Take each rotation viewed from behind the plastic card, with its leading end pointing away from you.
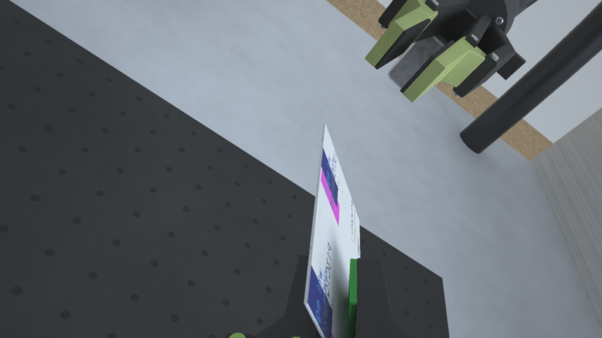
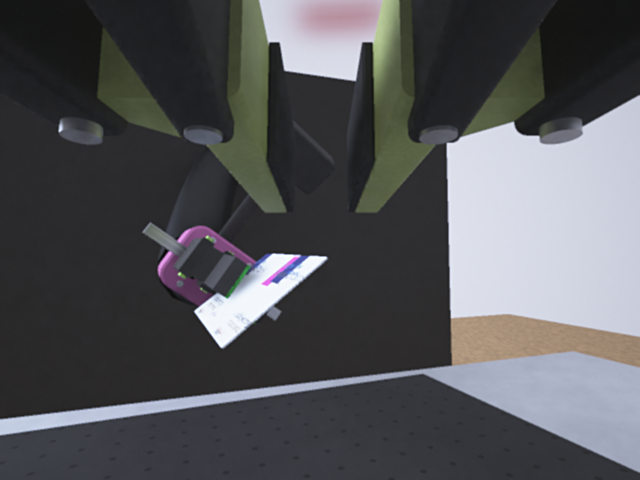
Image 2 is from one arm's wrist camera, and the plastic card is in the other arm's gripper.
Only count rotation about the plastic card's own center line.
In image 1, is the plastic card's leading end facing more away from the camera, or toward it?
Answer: Away
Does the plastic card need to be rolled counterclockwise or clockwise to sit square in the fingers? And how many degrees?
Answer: Clockwise, 17°
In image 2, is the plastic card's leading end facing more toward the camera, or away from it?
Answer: Toward
